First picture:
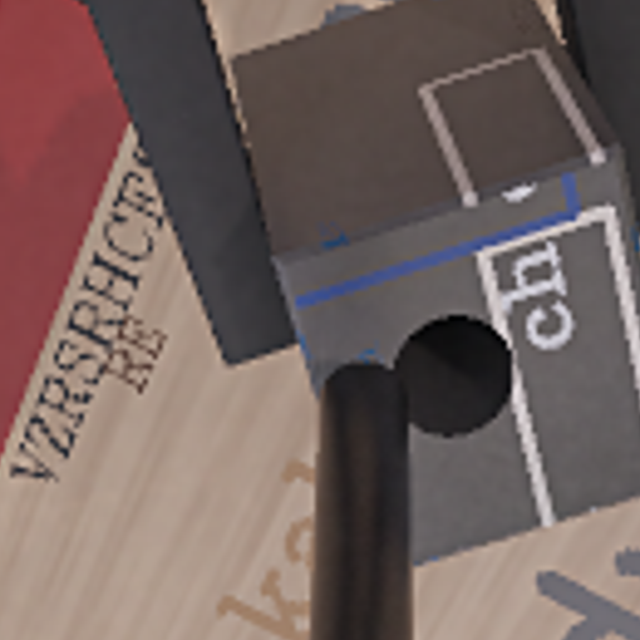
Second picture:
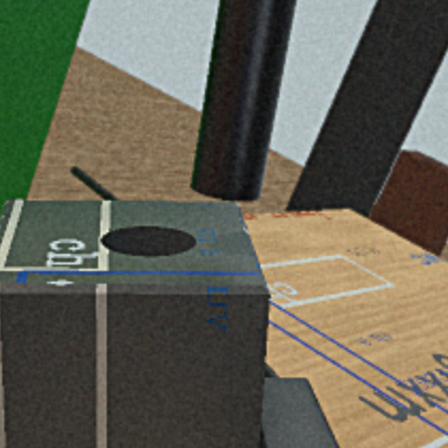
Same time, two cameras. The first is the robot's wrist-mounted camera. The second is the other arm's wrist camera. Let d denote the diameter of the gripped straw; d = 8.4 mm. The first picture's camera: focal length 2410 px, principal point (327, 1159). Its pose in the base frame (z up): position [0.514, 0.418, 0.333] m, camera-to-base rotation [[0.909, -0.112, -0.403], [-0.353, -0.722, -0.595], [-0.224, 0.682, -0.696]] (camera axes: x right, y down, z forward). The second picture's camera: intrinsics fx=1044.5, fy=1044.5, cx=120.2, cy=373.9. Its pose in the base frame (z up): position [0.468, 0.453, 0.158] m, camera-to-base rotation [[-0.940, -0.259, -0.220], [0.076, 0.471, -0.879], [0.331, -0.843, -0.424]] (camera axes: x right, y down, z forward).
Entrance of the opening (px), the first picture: (453, 377)
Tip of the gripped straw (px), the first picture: (363, 404)
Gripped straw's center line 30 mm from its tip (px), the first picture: (361, 562)
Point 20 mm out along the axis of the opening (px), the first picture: (483, 465)
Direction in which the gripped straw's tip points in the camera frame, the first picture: [0.02, -0.67, 0.74]
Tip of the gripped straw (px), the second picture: (225, 191)
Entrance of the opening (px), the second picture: (148, 240)
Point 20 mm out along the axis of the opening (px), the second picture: (151, 76)
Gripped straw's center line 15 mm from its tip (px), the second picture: (247, 61)
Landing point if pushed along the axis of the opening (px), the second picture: (222, 250)
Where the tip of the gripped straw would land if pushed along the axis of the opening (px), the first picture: (355, 373)

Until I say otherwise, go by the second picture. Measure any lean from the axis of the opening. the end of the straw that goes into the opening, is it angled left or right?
left

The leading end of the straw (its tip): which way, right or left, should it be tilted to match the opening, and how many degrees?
Right, 7°

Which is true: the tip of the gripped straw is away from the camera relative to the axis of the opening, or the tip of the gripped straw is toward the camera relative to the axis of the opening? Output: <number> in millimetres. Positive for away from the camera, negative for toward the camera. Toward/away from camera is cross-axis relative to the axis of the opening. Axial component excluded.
-2.8

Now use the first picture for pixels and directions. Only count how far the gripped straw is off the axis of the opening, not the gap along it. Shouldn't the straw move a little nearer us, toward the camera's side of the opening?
No
